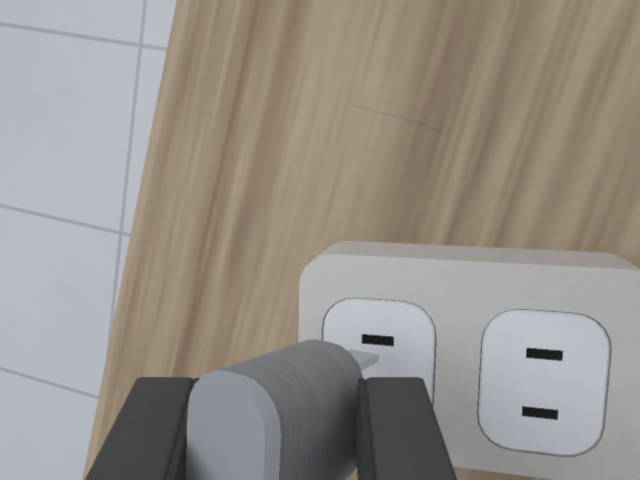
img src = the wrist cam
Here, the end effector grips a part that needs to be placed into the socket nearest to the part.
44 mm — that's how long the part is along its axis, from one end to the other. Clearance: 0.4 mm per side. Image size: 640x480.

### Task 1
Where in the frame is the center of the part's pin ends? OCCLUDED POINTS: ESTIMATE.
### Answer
x=363, y=386

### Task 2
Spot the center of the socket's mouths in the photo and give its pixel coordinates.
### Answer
x=376, y=368

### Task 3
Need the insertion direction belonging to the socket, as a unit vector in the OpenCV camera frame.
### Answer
[0.23, -0.15, 0.96]

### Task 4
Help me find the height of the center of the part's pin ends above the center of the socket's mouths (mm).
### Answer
10.0 mm

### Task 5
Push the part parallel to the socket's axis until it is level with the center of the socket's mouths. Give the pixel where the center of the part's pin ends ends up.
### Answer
x=370, y=367

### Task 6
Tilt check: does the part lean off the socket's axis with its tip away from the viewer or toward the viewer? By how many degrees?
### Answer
Away, 1 degree

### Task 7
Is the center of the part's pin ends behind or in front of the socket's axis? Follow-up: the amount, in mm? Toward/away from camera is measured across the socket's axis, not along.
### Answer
Behind, 0.5 mm

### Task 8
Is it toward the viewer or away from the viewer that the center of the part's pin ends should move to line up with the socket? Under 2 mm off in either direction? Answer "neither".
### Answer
neither
